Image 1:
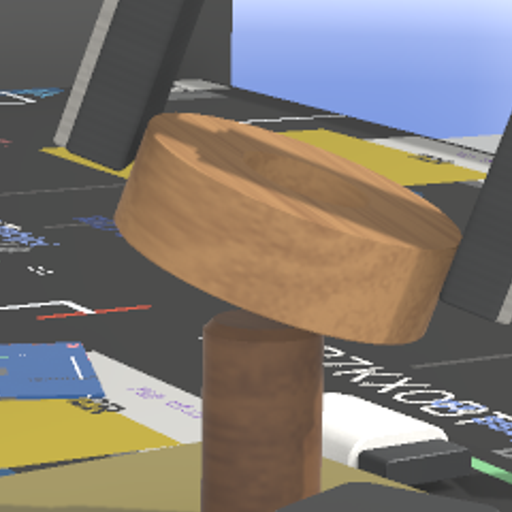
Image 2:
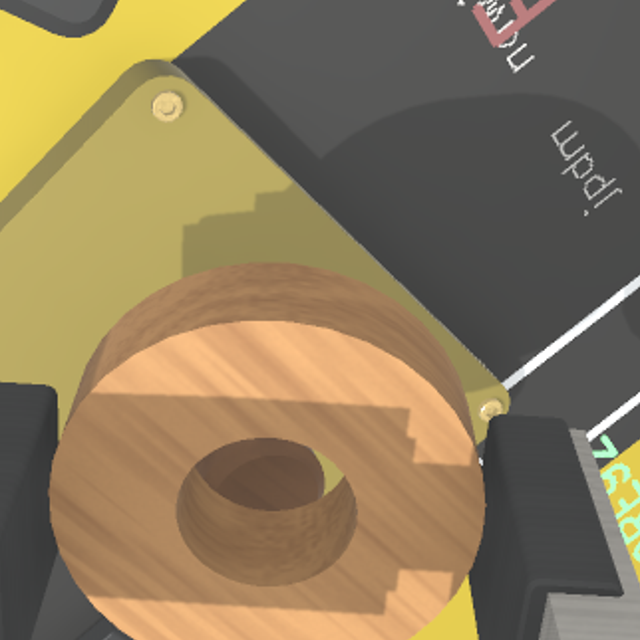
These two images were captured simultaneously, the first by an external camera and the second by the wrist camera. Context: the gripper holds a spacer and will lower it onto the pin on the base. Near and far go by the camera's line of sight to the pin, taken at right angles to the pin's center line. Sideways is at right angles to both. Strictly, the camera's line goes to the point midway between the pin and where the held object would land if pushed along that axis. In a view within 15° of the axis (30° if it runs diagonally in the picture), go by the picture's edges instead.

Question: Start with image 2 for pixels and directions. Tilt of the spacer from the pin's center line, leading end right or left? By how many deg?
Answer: Right, 17°
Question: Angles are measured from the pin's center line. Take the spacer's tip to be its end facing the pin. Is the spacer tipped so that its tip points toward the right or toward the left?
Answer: Its tip points toward the right.
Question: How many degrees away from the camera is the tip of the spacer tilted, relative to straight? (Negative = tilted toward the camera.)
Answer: 10°
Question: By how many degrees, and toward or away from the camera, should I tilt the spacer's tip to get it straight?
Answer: 10 degrees, toward the camera.
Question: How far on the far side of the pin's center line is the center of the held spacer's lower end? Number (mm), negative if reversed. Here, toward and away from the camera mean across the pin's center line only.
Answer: -20
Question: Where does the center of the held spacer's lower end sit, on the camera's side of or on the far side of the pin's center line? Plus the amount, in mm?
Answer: Camera's side, 20 mm
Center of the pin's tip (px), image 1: (263, 319)
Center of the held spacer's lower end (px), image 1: (270, 273)
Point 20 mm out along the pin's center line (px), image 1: (265, 209)
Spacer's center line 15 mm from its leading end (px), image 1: (300, 194)
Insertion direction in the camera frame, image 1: [-0.03, 0.98, 0.18]
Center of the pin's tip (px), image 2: (265, 502)
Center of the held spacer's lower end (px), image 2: (271, 443)
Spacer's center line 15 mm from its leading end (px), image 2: (267, 502)
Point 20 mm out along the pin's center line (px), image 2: (305, 579)
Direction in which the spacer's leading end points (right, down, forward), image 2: [0.02, -0.47, 0.88]
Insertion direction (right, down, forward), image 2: [-0.32, -0.48, 0.82]
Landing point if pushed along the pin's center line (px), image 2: (246, 399)
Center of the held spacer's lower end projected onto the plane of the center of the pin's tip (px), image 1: (269, 344)
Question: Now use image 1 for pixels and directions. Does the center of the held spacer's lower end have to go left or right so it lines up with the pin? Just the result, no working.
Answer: Left
